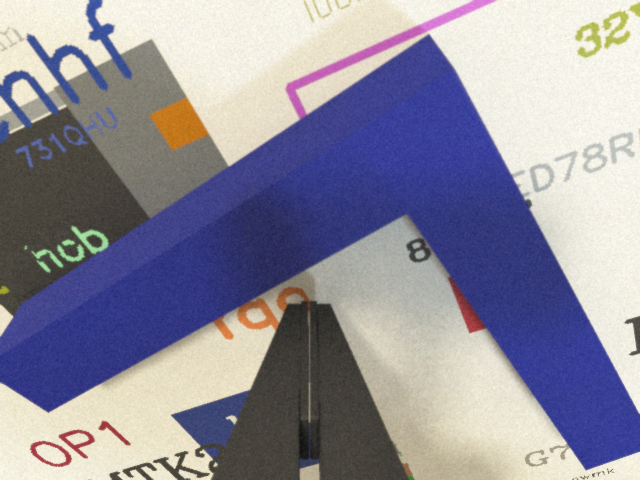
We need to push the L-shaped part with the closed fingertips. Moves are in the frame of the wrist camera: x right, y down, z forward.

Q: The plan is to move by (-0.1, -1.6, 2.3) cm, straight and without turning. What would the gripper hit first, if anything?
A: The table

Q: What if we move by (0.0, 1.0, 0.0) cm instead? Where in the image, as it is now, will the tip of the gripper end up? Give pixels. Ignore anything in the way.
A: (309, 357)

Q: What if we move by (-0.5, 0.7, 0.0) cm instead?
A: (290, 346)

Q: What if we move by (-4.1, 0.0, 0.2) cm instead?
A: (155, 319)
